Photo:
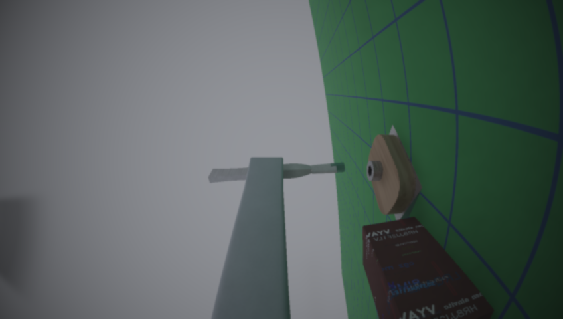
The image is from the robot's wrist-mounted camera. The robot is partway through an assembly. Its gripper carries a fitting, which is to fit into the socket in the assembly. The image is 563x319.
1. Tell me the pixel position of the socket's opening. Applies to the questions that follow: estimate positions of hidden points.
(370, 171)

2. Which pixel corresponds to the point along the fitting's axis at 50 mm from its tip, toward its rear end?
(255, 173)

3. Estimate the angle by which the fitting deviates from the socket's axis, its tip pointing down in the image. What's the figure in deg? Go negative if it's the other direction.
-3

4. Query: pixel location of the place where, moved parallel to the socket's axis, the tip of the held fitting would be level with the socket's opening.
(371, 166)

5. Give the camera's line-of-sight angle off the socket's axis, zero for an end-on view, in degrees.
69 degrees

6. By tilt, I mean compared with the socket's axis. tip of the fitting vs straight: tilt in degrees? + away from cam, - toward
-5°

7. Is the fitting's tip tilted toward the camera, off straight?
Yes.

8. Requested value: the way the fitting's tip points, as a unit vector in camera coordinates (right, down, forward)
[0.99, -0.07, -0.09]

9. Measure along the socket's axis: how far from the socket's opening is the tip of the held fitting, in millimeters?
16.3 mm

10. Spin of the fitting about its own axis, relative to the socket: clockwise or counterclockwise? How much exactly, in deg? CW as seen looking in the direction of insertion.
Unclear from this view: somewhere between 8 degrees clockwise and 40 degrees counterclockwise. I'd look again from closer, or from another side.

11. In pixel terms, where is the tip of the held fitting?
(344, 167)

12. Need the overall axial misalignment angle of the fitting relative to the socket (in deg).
6 degrees
